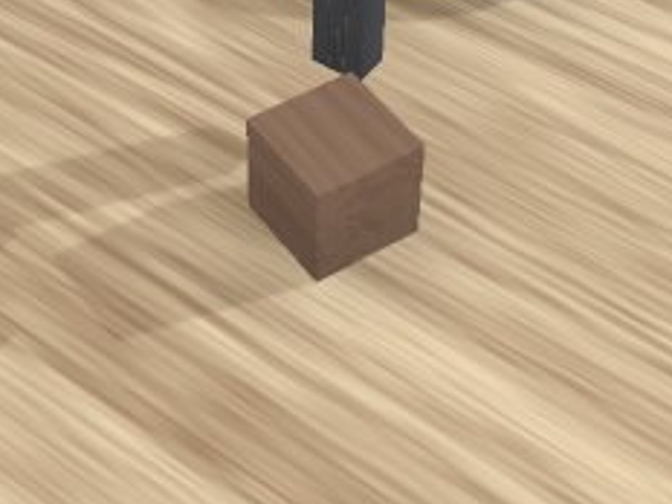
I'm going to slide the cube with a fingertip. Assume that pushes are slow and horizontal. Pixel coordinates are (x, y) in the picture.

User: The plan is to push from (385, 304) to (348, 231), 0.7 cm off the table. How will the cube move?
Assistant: It slides along with almost no turn.
